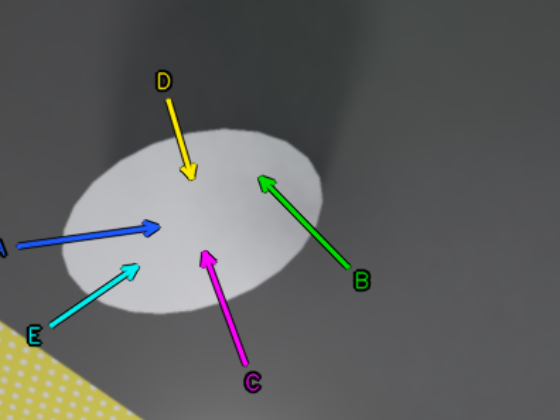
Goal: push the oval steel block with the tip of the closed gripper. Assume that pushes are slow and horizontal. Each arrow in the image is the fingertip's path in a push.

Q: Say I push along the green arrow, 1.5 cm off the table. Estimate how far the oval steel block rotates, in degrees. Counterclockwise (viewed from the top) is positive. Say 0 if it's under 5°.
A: 34
